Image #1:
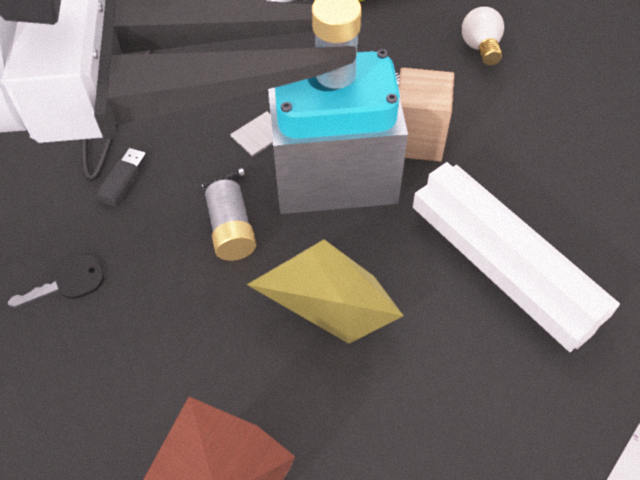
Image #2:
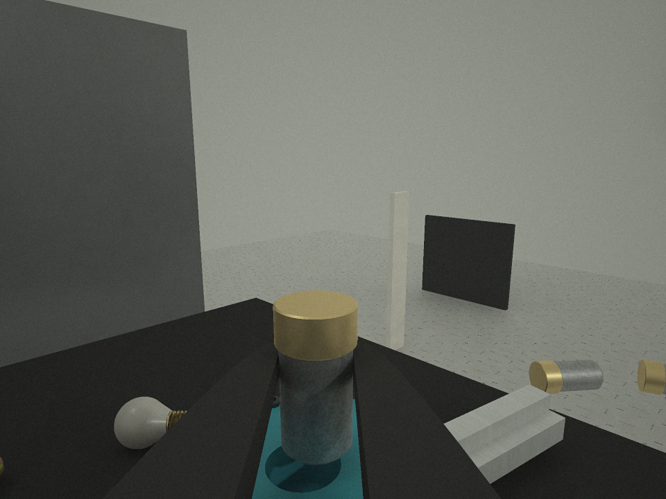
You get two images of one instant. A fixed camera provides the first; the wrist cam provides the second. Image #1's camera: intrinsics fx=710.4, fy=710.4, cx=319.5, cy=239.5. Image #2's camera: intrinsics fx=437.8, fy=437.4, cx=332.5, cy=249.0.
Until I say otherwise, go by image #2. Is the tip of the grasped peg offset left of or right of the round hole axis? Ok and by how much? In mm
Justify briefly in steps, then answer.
Lower end at (316, 445), round hole at (303, 464)
Gap along the axis ≈ 3.3 mm
Pushed straight in, it lands at (316, 454)
Its miss has a component of 13.8 px right
Scale that way ≈ 3.27 px/mm
Offset = 13.8 / 3.27 = 4.2 mm
=> right, 4.2 mm
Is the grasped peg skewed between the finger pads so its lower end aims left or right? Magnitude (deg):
0°
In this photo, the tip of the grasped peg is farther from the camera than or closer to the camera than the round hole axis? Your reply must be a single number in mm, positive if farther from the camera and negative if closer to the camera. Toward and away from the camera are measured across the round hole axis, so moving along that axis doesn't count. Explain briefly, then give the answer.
Image #2: lower end at (316, 445), round hole at (303, 464)
Image #1: lower end at (336, 76), round hole at (327, 76)
Let g be the gap along the axis, d the offset away from image #2's camera, and s the offset to the right in image #2
s ≈ 4.2 mm
In image #2 it looks 5.0 mm out along the axis: 0.79 g + 0.62 d - 0.01 s = 5.0
In image #1 it looks 4.7 mm across the axis (right is positive): 0.99 d + 0.16 s = 4.7
Solving: g = 3.2 mm, d = 4.1 mm
=> 4.1
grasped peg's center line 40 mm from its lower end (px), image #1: (336, 18)
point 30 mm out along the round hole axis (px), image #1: (327, 34)
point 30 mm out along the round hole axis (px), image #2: (301, 372)
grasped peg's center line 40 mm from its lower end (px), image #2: (315, 323)
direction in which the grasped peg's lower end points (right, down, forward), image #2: [0.00, 0.98, 0.21]
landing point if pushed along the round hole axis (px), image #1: (335, 81)
